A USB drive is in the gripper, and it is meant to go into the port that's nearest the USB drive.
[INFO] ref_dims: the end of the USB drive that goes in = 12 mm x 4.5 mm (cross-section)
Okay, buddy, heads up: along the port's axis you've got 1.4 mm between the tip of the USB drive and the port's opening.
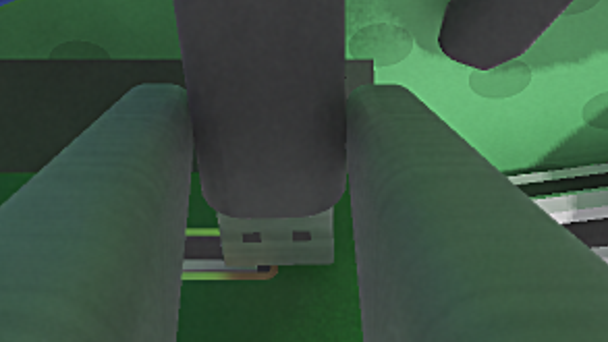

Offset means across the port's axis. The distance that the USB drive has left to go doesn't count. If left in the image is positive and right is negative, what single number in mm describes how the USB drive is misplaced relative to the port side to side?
-7 mm

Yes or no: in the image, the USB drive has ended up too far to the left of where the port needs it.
No

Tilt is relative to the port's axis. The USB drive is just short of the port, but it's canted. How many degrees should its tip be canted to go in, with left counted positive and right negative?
+3°

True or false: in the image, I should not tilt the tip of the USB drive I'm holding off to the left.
False
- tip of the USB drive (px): [278, 249]
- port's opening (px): [214, 253]
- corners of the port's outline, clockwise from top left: [158, 235], [270, 235], [270, 273], [156, 273]
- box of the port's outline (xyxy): [156, 235, 270, 273]
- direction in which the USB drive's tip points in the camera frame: [0.05, 0.64, 0.77]
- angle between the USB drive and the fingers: 62°
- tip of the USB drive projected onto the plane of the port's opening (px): [278, 256]
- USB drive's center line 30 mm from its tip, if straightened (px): [280, 67]
